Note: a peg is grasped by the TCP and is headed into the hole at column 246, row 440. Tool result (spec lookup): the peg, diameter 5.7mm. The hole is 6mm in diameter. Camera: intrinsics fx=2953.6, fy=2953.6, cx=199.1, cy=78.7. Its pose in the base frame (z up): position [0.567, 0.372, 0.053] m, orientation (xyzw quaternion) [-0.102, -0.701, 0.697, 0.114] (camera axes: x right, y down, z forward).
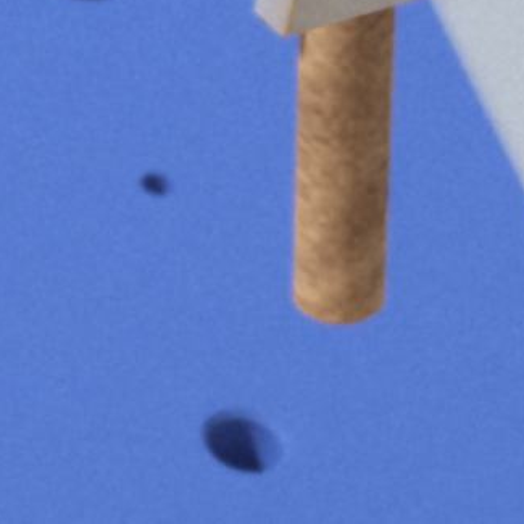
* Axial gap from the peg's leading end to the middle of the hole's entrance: 35.5 mm
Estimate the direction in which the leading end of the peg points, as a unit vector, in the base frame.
[-0.15, -0.44, -0.88]
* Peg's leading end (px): [339, 304]
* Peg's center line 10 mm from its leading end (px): [343, 163]
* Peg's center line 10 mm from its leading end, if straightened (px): [375, 178]
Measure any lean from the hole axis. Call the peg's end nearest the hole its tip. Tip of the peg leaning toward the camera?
Yes
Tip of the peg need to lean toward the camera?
No
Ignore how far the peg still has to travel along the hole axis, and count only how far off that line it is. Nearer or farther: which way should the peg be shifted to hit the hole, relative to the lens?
Farther
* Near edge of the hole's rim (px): [239, 465]
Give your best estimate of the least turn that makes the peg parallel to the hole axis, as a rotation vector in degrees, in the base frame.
[-10, -7, 5]
